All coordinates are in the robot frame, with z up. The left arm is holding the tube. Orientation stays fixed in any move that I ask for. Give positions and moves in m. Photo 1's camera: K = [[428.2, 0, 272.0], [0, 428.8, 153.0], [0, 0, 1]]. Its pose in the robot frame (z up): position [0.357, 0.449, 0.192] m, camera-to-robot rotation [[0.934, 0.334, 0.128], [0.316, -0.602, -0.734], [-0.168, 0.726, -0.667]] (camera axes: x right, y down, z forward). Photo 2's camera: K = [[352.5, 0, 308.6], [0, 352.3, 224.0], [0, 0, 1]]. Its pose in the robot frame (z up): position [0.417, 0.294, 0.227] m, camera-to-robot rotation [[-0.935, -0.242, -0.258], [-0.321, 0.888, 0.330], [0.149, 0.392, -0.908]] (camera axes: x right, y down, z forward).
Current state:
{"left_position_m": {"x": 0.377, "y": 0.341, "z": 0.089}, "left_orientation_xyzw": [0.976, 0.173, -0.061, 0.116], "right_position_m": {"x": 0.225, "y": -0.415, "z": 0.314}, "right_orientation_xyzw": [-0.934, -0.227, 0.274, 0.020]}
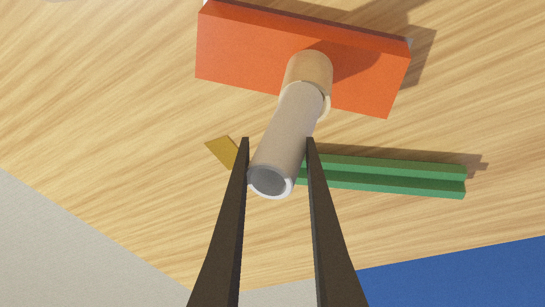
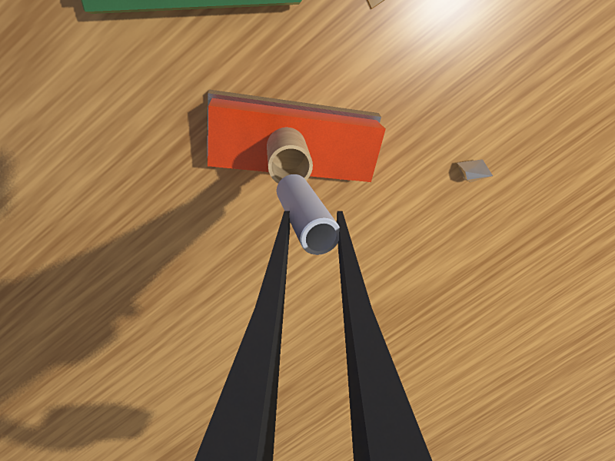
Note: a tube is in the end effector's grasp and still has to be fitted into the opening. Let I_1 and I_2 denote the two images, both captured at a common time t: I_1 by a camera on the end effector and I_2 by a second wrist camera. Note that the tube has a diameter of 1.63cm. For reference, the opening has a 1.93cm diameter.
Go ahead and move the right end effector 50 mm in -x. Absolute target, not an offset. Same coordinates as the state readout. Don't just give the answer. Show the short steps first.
Now at {"x": 0.225, "y": -0.415, "z": 0.314}
Move by {"x": -0.050, "y": 0.000, "z": 0.000}
x: 0.225 - 0.050 = 0.175
y: -0.415 + 0.000 = -0.415
z: 0.314 + 0.000 = 0.314
Answer: {"x": 0.175, "y": -0.415, "z": 0.314}
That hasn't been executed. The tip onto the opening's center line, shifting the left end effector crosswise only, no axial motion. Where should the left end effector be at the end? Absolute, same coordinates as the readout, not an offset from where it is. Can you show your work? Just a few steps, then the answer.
Now at {"x": 0.377, "y": 0.341, "z": 0.089}
Move by {"x": 0.003, "y": -0.008, "z": 0.001}
x: 0.377 + 0.003 = 0.380
y: 0.341 - 0.008 = 0.333
z: 0.089 + 0.001 = 0.090
Answer: {"x": 0.380, "y": 0.333, "z": 0.090}
